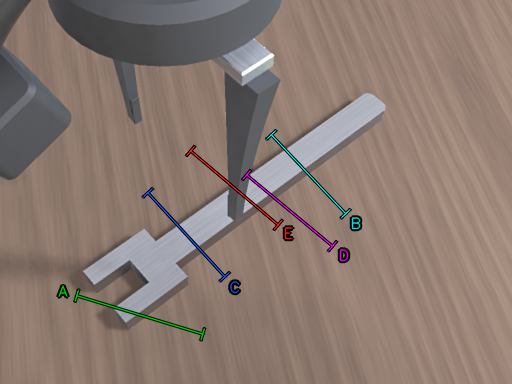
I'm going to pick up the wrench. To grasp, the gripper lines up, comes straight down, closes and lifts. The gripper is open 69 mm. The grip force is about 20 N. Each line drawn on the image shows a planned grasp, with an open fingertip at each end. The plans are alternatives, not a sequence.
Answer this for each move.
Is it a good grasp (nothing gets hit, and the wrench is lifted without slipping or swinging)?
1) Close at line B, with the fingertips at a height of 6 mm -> Yes.
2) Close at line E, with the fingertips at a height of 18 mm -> No.
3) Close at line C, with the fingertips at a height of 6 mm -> Yes.
